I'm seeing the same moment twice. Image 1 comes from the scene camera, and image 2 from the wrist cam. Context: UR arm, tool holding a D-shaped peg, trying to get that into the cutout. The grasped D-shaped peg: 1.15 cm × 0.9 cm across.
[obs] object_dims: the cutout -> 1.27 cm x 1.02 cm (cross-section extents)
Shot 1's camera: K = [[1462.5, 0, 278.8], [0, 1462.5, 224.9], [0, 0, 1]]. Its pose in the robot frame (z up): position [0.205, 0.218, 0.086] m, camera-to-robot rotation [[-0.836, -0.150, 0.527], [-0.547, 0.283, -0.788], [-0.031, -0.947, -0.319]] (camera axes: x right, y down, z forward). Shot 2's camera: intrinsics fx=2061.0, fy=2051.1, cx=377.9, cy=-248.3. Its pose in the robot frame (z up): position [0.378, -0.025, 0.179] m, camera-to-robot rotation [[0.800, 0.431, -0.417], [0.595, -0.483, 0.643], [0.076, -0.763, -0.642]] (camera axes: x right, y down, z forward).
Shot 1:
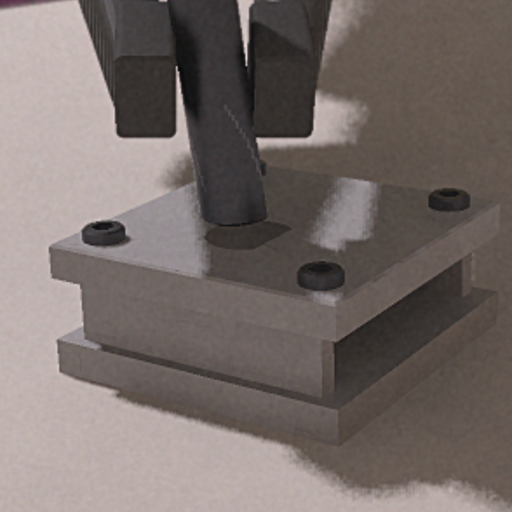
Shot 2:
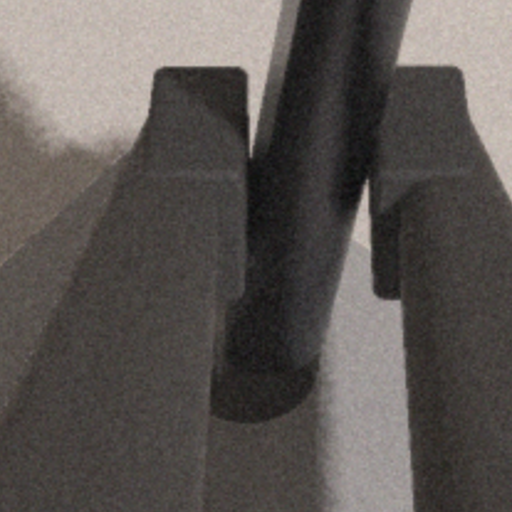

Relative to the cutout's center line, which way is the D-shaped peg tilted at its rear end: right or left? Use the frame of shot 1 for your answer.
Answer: left
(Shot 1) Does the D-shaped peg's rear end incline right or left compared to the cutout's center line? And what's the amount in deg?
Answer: left, 5°
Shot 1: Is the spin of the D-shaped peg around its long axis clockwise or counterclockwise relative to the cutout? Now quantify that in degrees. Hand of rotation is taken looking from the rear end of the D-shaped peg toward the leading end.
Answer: counterclockwise, 38°
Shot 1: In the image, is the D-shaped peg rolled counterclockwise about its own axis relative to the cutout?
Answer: yes
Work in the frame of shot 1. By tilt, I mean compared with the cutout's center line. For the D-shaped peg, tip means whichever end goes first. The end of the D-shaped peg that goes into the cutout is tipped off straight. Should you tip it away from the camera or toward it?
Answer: toward
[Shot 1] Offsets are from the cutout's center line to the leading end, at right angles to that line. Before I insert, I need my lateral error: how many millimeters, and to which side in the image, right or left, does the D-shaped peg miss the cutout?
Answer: 1.0 mm, left
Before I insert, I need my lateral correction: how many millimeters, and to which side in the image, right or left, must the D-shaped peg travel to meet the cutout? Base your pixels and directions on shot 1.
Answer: 1.0 mm, right
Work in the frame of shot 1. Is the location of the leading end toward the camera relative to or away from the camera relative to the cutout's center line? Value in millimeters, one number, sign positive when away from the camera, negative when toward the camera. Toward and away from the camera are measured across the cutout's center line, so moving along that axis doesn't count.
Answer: -1.4
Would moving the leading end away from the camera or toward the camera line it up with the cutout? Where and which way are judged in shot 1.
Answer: away
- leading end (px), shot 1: (241, 212)
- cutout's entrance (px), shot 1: (250, 234)
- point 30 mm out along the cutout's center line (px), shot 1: (241, 23)
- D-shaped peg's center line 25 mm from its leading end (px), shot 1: (216, 37)
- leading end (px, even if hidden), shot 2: (262, 322)
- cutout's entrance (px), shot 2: (247, 359)
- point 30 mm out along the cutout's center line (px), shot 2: (261, 143)
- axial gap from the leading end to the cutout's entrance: 3.8 mm
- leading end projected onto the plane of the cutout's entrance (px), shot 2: (260, 347)
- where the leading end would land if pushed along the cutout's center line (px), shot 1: (242, 238)
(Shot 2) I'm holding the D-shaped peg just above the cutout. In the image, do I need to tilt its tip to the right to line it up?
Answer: Yes
